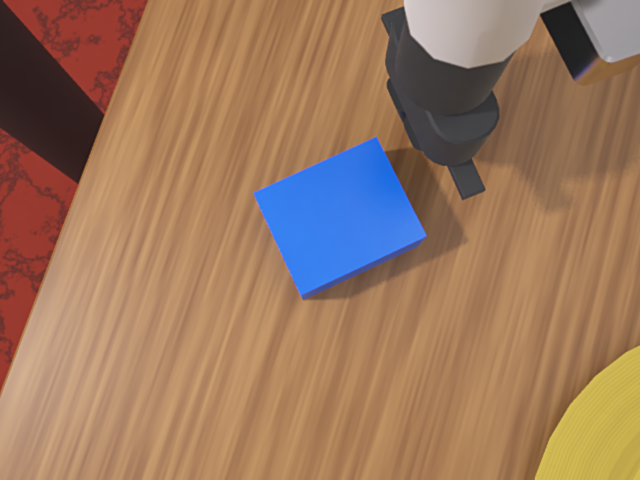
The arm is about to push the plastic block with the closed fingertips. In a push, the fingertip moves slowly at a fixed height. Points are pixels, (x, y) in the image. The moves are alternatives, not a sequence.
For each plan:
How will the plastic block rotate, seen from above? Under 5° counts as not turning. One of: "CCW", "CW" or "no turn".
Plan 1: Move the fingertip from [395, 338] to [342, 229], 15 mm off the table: no turn
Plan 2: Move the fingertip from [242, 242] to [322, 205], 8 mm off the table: CW
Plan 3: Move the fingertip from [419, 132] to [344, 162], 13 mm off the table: CCW
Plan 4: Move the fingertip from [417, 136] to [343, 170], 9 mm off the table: CCW
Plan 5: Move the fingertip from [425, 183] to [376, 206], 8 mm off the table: no turn
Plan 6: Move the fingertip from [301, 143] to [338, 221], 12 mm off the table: no turn
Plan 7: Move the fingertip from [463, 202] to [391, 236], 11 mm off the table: CW
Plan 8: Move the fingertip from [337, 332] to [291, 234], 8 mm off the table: CW
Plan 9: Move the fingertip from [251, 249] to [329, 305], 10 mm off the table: CCW
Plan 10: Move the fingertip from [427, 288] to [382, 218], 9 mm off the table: CCW
